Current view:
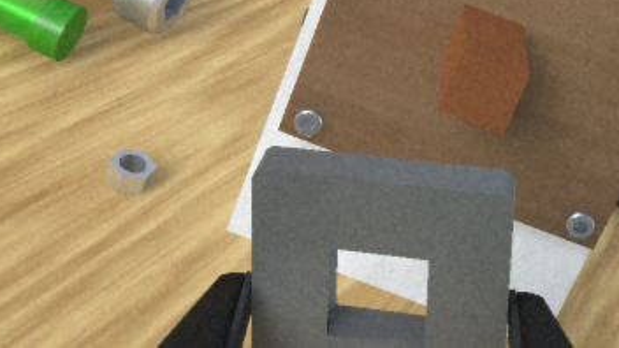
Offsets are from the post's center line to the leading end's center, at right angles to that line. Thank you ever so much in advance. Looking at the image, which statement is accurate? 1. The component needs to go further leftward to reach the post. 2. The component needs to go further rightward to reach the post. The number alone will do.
2
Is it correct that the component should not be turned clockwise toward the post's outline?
No
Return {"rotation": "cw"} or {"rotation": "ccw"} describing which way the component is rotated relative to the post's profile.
{"rotation": "ccw"}
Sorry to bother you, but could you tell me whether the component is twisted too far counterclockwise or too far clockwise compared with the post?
Counterclockwise
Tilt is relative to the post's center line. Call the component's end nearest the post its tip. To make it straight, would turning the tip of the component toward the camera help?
Yes
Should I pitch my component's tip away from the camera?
No.
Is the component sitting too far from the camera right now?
Yes
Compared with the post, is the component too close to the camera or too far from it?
Too far
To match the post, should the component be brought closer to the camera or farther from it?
Closer
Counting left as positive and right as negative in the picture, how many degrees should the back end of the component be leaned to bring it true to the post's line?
-3°
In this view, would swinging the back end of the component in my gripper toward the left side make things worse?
Yes
